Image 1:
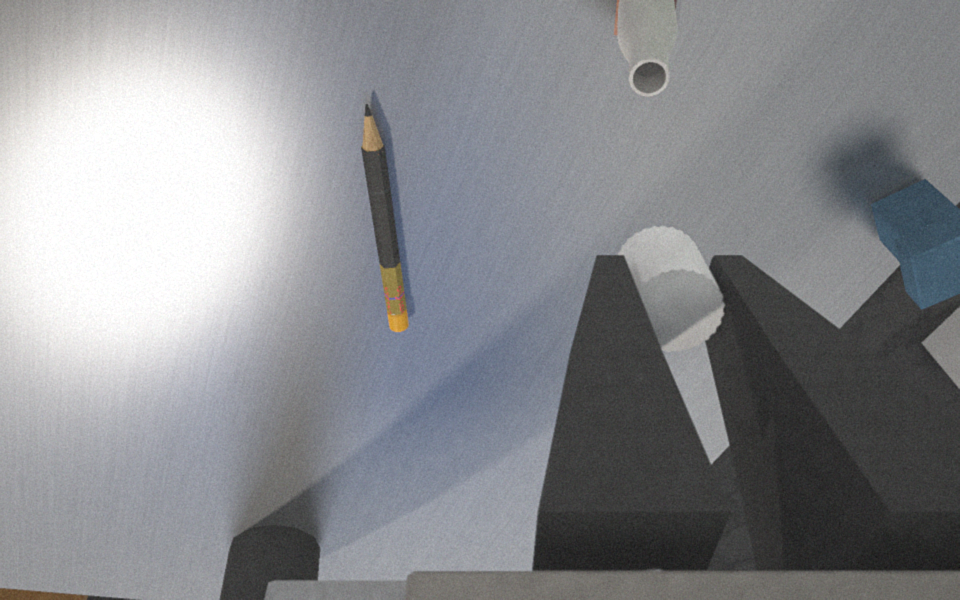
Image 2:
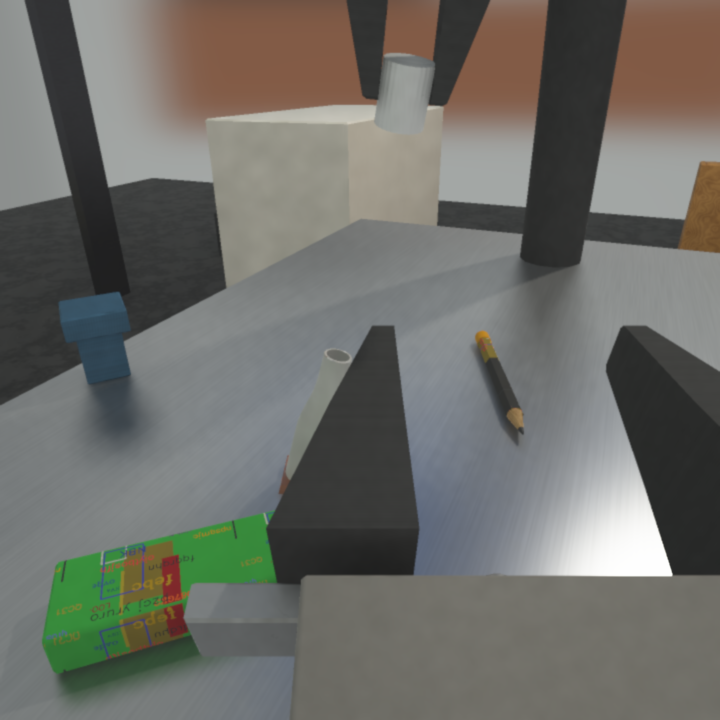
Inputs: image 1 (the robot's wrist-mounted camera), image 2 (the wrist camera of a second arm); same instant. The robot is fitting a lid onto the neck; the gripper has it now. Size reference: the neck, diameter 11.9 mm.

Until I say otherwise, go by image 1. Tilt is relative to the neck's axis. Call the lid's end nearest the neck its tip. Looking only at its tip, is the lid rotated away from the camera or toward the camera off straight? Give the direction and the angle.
Away from the camera, 12°
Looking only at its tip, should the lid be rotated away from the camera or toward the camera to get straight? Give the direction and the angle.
Toward the camera, 12°
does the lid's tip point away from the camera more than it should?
yes
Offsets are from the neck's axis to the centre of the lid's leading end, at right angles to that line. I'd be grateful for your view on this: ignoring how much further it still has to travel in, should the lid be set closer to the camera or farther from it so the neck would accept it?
closer
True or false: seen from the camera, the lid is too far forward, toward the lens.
False
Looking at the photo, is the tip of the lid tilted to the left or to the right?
To the left.
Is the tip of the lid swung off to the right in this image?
No.
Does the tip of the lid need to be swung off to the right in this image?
Yes.
